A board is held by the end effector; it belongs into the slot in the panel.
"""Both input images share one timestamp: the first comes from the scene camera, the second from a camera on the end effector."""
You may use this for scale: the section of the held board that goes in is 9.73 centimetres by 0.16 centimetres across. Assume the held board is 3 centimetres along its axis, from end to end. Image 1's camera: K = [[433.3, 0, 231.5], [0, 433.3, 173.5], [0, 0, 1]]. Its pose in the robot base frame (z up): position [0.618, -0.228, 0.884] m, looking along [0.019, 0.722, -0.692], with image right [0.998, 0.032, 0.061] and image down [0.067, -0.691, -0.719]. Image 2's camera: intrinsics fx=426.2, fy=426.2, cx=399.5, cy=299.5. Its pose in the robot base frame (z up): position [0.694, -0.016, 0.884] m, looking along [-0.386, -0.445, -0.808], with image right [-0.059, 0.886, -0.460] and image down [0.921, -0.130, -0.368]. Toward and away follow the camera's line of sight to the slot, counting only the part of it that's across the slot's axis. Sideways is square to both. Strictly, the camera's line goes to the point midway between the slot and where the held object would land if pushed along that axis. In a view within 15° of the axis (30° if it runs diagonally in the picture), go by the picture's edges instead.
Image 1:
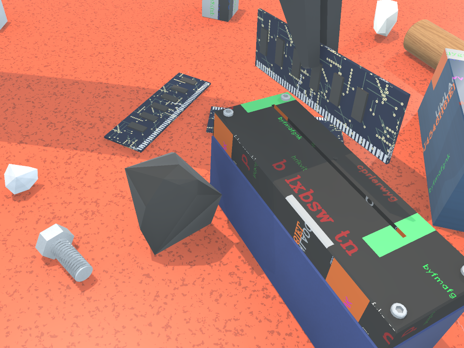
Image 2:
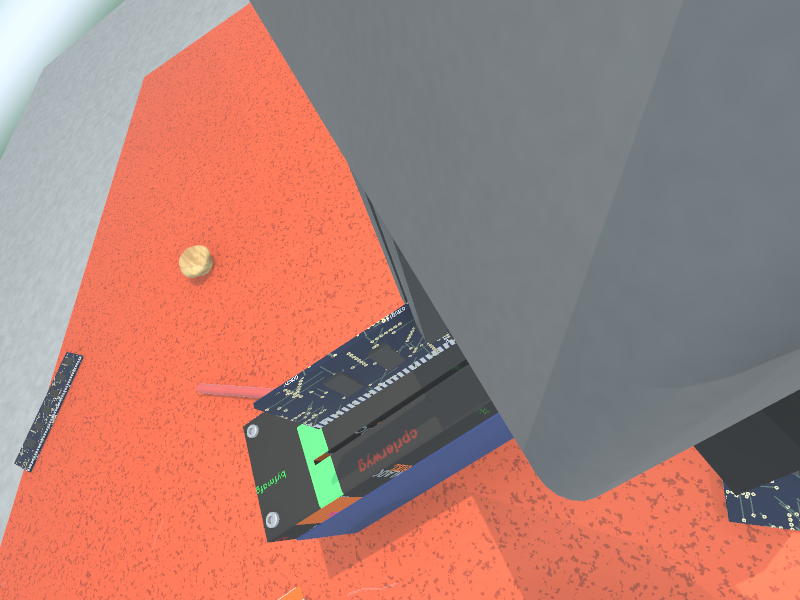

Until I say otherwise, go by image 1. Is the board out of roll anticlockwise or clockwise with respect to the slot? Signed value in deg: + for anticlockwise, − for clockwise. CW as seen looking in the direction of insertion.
0
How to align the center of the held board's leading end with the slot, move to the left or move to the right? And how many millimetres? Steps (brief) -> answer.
Leading end at (311, 106), slot at (328, 160)
Gap along the axis ≈ 17.7 mm
Pushed straight in, it lands at (304, 136)
Its miss has a component of 29.7 px to the left
Scale that way ≈ 2.13 px/mm
Offset = 29.7 / 2.13 = 13.9 mm
=> 13.9 mm right
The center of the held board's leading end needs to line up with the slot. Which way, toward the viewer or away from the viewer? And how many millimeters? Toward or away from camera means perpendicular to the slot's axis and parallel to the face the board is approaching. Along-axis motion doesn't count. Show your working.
Image 1: leading end at (311, 106), slot at (328, 160)
Image 2: leading end at (450, 343), slot at (423, 390)
Let g be the gap along the axis, d the offset away from image 1's camera, and s the offset to the right in image 1
s ≈ -13.9 mm
In image 1 it looks 21.8 mm out along the axis: 0.77 g + 0.64 d + 0.03 s = 21.8
In image 2 it looks -1.8 mm out along the axis: 0.46 g - 0.88 d - 0.14 s = -1.8
Solving: g = 17.6 mm, d = 13.5 mm
=> 13.5 mm toward
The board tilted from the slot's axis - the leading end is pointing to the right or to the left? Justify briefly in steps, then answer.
Leading end at (311, 106)
30 mm back along its center line: (320, 44)
If it were straight, that would be at (324, 46)
The difference has a component of 5.1 px to the left
At about 2.43 px/mm, that's 5.1 / 2.43 = 2.1 mm
Its back end leans asin(2.1 / 30) = 4° that way, so its leading end points to the right
=> right
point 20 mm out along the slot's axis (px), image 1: (338, 126)
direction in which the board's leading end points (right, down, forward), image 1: [-0.01, 0.77, 0.63]
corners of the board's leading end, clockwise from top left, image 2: (324, 420), (585, 255), (589, 259), (325, 425)
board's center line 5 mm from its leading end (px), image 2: (445, 337)
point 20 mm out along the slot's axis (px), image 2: (395, 377)
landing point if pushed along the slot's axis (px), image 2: (470, 358)
